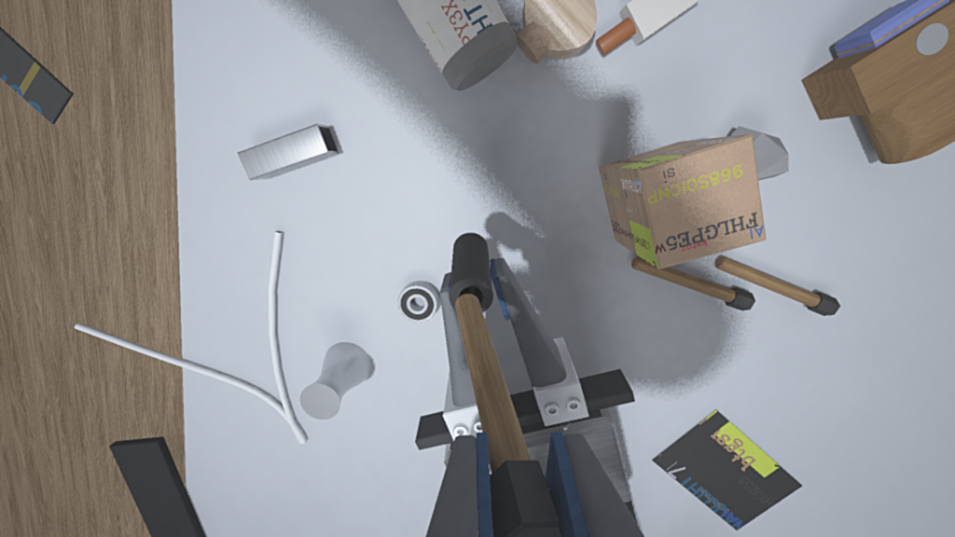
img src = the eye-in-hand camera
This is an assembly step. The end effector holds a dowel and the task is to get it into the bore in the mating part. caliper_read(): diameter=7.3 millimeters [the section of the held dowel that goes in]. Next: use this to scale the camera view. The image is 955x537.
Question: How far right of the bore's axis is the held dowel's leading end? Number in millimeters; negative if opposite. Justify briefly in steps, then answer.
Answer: Tip at [466, 302], bore at [471, 297]
Gap along the axis ≈ 7.3 mm
Pushed straight in, it lands at [466, 290]
Its miss has a component of 4.3 px left
Scale that way ≈ 3.1 px/mm
Offset = 4.3 / 3.1 = 1.4 mm
So: -1.4

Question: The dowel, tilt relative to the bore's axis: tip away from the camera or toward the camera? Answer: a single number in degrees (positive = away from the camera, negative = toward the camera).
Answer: 2

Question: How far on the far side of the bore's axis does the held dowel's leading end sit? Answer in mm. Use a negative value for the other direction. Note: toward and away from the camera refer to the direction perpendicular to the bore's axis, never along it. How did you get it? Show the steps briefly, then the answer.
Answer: Tip at [466, 302], bore at [471, 297]
Gap along the axis ≈ 7.3 mm
Pushed straight in, it lands at [466, 290]
Its miss has a component of 6.9 px toward the camera
Scale that way ≈ 2.63 px/mm
Offset = 6.9 / 2.63 = 2.6 mm
So: -2.6

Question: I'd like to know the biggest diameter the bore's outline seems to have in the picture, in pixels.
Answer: 25 px

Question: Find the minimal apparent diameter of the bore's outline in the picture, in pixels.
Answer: 21 px

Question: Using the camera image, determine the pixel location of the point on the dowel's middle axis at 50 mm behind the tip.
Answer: [504, 442]

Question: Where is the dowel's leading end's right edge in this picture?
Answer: [475, 302]

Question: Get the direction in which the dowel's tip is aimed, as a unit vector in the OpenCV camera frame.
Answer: [-0.15, -0.42, 0.89]

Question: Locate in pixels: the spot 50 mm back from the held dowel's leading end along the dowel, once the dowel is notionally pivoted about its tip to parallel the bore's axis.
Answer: [466, 451]
